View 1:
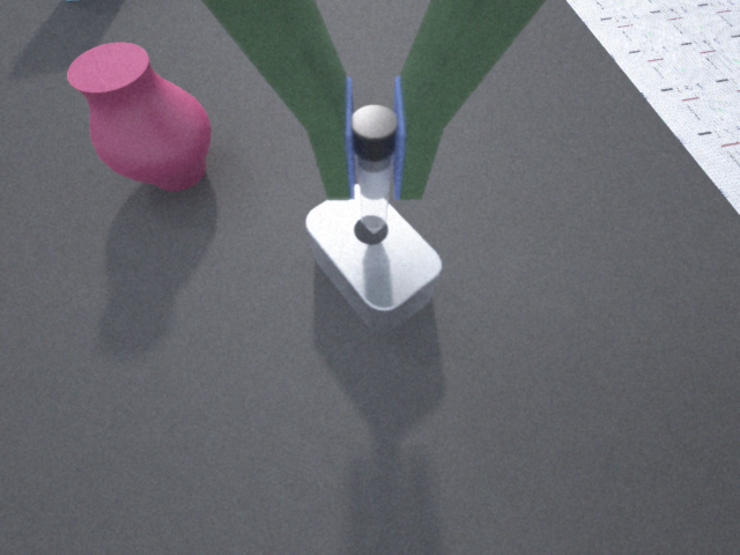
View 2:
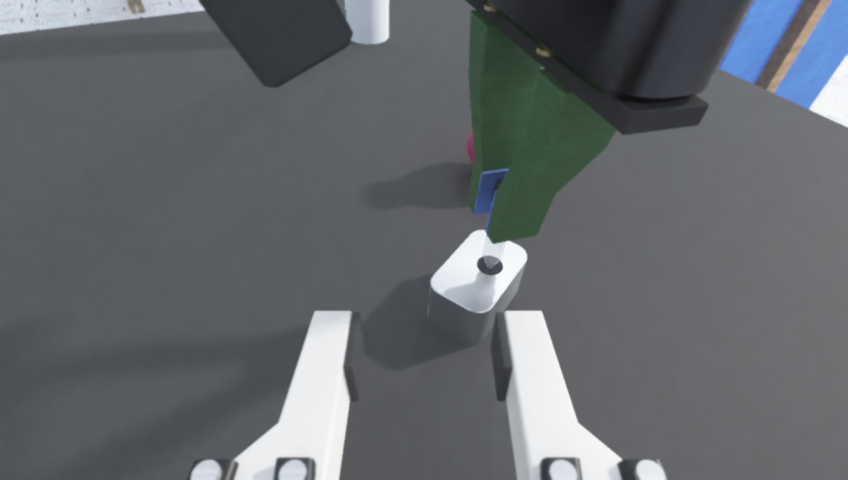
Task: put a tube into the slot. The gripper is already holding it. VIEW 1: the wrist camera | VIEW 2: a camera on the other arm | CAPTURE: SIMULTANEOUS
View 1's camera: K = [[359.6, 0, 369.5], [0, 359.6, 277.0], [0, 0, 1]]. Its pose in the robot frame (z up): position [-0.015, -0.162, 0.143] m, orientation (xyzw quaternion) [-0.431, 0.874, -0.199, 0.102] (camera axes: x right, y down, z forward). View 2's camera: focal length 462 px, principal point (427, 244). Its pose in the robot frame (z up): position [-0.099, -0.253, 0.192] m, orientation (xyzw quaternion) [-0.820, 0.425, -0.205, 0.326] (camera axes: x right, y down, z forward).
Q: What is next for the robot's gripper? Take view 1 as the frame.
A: It's lined up and straight, so guide it straight in.
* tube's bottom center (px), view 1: (373, 230)
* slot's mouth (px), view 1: (371, 229)
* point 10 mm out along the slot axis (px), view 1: (370, 212)
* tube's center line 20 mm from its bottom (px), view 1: (374, 194)
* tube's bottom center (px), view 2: (489, 266)
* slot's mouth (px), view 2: (489, 265)
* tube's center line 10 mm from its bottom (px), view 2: (493, 251)
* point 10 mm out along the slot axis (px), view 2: (493, 250)
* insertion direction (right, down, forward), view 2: [-0.06, 0.71, 0.70]
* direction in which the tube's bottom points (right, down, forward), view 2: [-0.06, 0.71, 0.71]
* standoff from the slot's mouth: 0 mm
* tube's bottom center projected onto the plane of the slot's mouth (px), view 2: (489, 266)
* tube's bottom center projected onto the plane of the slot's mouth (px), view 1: (373, 230)
